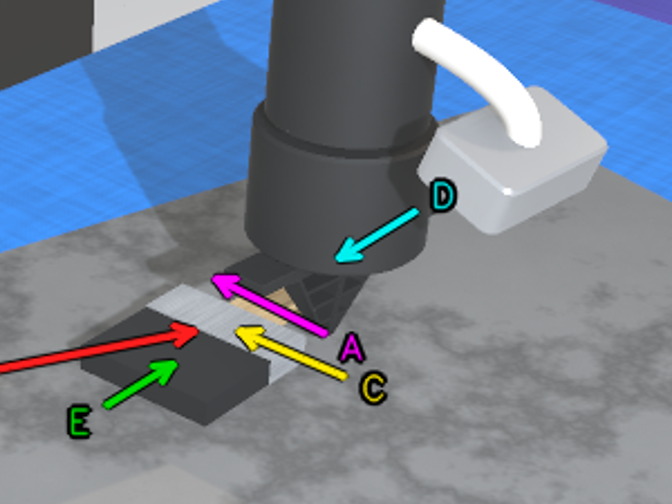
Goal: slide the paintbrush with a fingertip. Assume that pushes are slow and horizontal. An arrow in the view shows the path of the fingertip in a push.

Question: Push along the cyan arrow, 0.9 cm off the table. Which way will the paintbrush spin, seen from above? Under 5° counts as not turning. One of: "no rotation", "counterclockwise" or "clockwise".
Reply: no rotation

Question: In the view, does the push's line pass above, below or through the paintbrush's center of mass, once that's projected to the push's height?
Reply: Through it

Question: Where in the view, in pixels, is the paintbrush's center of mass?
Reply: (235, 326)

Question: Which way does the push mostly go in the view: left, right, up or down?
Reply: left

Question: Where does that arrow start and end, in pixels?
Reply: From (414, 211) to (339, 258)
